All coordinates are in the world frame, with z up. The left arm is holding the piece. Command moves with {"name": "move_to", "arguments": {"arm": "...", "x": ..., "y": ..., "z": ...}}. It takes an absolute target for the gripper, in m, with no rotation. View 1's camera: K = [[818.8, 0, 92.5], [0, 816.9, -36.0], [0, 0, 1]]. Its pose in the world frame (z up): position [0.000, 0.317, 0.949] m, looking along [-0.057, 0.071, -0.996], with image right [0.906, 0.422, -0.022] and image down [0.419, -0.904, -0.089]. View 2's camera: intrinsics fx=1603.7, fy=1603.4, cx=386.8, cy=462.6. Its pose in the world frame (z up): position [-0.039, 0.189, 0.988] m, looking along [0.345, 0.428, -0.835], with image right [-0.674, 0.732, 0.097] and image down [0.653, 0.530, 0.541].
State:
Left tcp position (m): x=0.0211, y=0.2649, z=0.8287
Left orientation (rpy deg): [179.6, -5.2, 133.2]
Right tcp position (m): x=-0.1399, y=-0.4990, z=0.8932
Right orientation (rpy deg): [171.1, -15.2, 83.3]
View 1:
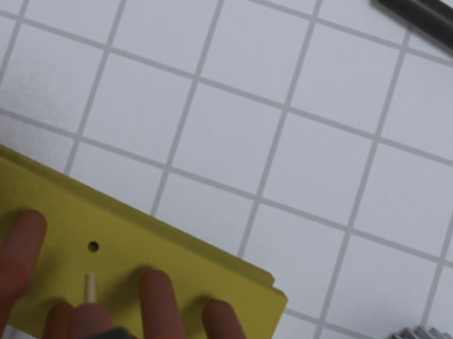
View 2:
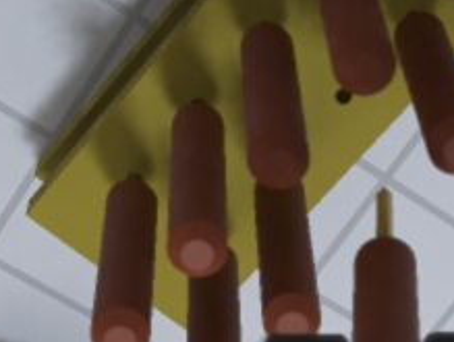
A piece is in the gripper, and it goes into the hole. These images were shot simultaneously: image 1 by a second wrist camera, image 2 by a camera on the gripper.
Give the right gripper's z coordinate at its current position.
0.8932
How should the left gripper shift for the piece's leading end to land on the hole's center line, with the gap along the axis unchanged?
{"name": "move_to", "arguments": {"arm": "left", "x": 0.0225, "y": 0.2615, "z": 0.8287}}
